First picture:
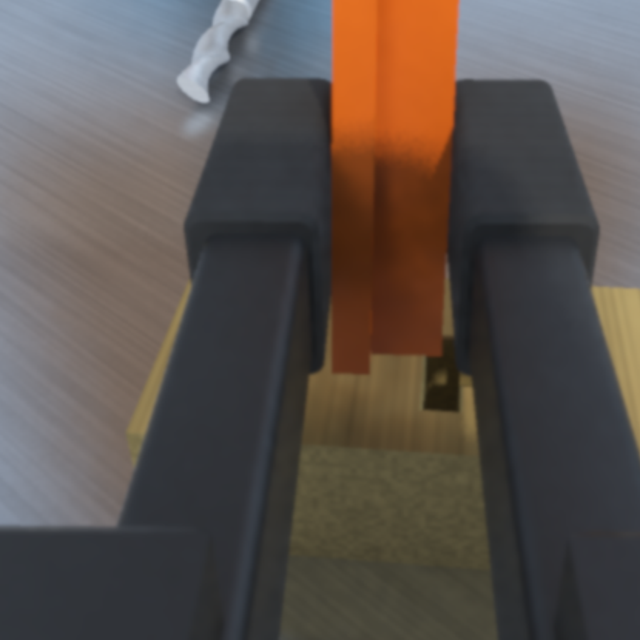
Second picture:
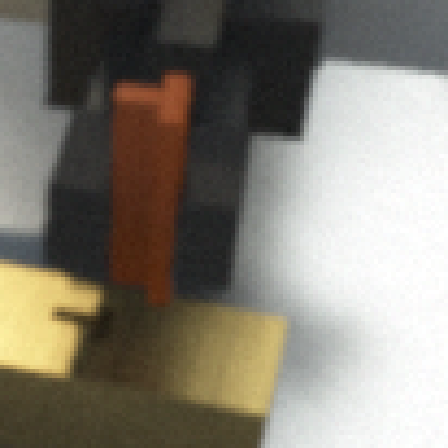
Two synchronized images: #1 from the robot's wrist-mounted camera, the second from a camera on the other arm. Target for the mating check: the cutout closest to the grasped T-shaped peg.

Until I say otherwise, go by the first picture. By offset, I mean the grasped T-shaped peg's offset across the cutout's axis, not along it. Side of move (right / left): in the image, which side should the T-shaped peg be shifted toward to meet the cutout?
Right
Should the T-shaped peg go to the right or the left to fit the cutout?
It should go to the right.
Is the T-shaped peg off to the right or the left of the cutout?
It's off to the left.
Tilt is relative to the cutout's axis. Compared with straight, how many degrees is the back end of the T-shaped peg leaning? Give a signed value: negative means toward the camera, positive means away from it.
+13°
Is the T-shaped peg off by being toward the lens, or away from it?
Toward the lens, 4.1 mm.
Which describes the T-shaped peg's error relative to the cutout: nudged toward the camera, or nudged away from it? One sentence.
It's nudged toward the camera.
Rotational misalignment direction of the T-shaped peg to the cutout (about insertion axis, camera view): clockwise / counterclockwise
counterclockwise
